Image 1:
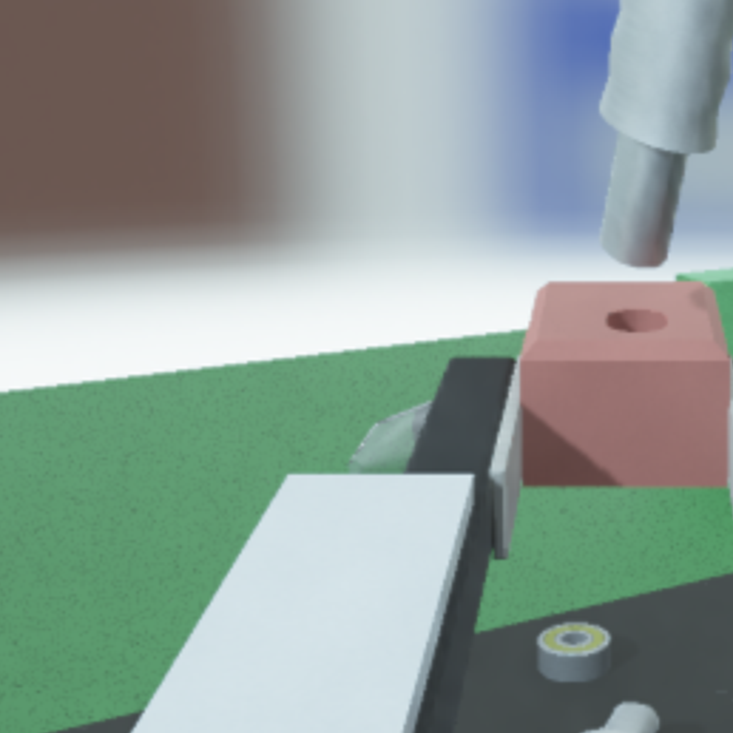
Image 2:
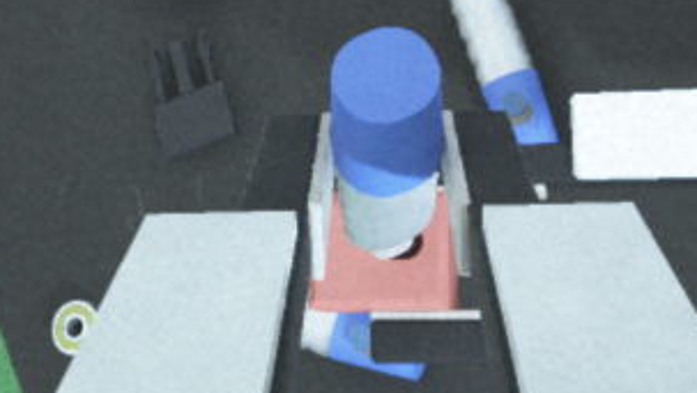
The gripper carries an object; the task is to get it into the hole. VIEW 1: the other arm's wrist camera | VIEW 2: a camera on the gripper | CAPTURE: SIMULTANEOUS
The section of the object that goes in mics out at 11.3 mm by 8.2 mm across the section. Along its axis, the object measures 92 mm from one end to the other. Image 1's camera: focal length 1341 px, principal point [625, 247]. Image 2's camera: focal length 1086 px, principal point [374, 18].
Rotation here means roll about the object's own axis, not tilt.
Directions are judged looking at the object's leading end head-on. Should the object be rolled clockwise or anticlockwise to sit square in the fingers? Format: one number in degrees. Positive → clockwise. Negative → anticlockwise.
-25
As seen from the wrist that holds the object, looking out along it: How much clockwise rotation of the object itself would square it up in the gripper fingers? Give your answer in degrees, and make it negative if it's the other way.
25
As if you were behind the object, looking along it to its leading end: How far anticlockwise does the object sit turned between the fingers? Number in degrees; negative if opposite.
25
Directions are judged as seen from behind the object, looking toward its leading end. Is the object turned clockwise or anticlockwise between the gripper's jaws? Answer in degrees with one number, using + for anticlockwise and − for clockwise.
25
